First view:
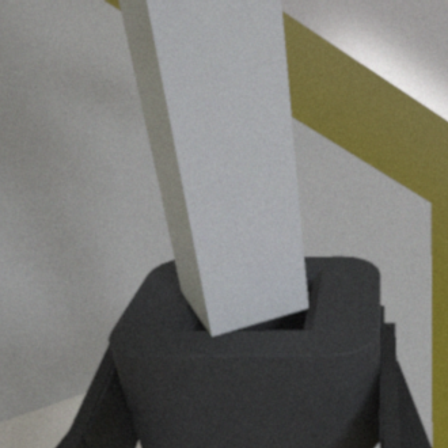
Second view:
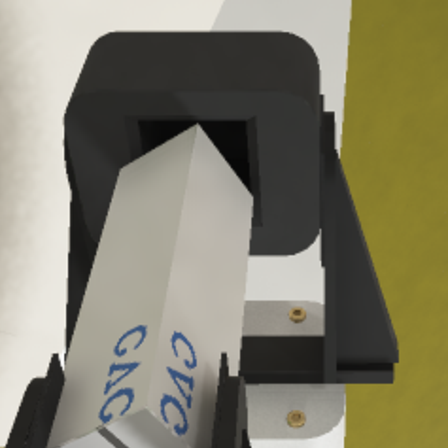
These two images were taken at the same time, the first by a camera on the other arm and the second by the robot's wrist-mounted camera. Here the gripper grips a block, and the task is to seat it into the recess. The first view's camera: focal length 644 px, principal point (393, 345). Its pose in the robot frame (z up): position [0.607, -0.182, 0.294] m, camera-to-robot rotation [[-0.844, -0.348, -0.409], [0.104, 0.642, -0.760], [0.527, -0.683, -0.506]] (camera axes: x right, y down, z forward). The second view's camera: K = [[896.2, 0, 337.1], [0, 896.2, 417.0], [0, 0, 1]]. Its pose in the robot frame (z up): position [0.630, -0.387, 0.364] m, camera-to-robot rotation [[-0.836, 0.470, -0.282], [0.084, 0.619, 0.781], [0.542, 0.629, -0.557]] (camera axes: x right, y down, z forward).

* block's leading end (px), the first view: (243, 300)
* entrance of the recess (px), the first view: (255, 296)
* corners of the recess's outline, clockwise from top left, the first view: (214, 271), (312, 270), (302, 324), (189, 325)
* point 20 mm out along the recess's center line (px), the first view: (240, 195)
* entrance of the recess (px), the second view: (196, 174)
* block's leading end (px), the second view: (188, 182)
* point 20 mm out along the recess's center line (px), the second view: (186, 234)
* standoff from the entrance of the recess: 0.1 mm
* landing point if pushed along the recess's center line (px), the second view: (188, 182)
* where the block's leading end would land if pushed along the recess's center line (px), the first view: (244, 301)
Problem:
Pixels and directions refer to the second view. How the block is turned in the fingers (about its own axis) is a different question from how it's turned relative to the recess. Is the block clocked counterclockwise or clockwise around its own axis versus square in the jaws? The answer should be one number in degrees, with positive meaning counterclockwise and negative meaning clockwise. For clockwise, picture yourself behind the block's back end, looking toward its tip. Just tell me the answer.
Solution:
31
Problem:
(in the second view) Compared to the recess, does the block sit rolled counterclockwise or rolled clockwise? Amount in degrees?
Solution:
counterclockwise, 31°
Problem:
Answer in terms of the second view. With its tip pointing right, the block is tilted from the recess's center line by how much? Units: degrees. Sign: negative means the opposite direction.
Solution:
0
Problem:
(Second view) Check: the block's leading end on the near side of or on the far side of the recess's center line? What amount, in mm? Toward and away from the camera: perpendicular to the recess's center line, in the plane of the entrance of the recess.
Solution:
far side, 2.2 mm
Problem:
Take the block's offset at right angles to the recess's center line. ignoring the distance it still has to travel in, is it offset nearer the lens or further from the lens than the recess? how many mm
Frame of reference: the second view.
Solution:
further from the lens, 2.2 mm
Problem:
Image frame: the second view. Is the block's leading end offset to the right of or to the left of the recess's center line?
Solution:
left
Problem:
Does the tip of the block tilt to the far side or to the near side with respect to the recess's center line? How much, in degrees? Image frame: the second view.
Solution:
0°
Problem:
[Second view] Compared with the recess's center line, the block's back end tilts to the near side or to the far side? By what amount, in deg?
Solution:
0°
